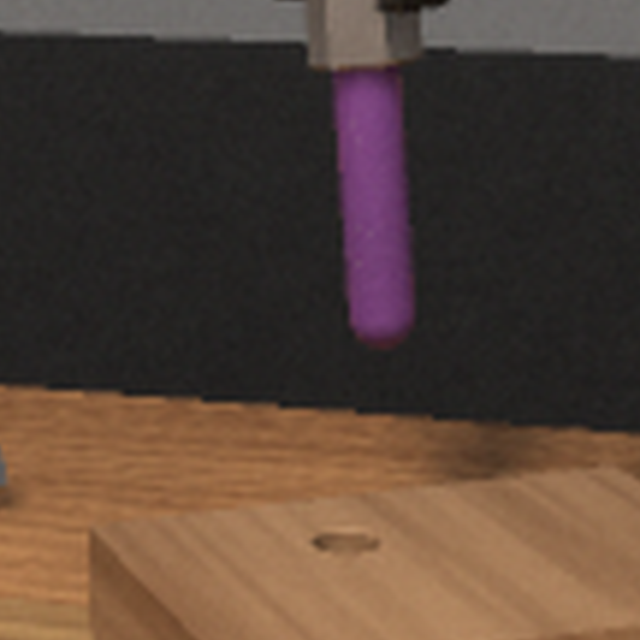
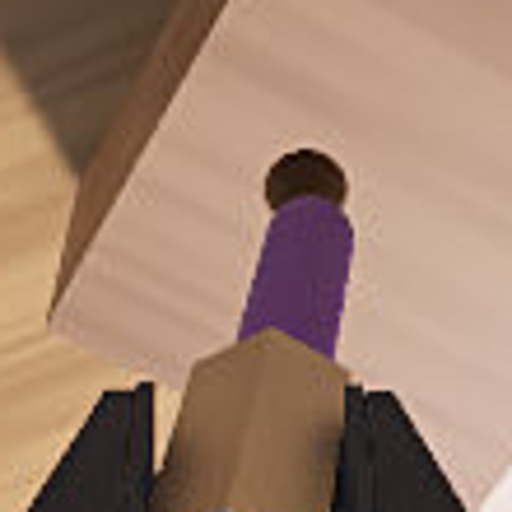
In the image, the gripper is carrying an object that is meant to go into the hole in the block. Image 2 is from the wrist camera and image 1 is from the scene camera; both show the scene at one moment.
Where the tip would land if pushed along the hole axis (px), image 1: (380, 528)
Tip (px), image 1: (384, 347)

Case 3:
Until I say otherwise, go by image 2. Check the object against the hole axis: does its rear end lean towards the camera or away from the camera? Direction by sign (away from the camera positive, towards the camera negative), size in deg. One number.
-0.8

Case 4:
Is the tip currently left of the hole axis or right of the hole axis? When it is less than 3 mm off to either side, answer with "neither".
neither

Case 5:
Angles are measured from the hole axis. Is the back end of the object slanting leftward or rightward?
It slants leftward.
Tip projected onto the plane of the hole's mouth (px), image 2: (308, 130)

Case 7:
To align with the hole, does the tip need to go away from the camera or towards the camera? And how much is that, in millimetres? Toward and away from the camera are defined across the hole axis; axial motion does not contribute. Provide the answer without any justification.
Away, 6.8 mm
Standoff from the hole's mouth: 24.6 mm
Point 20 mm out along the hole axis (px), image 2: (309, 267)
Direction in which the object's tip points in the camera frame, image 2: [0.13, -0.52, 0.84]
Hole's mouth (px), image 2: (305, 189)
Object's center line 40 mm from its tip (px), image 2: (266, 432)
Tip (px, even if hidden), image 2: (313, 223)
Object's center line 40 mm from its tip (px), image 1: (363, 27)
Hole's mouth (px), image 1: (346, 541)
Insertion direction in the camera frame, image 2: [0.01, -0.53, 0.85]

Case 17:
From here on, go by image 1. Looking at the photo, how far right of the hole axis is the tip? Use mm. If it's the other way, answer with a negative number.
4.4
